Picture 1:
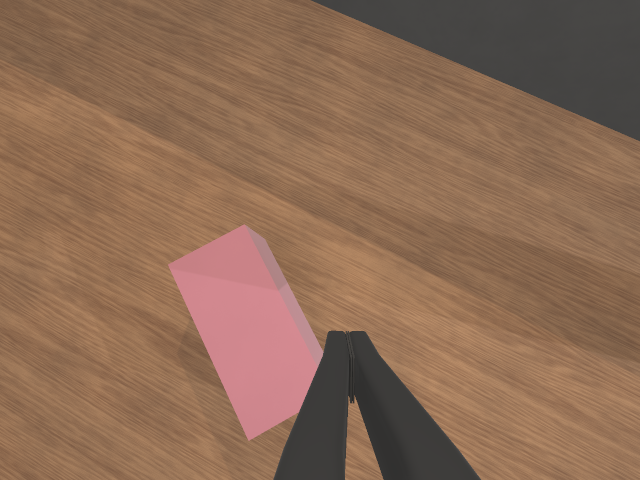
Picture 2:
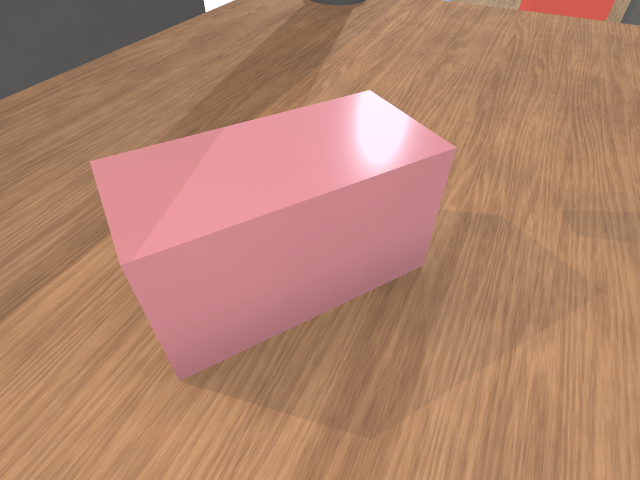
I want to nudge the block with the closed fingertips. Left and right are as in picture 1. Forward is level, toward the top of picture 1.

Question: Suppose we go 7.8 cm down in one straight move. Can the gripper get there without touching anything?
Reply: Yes.
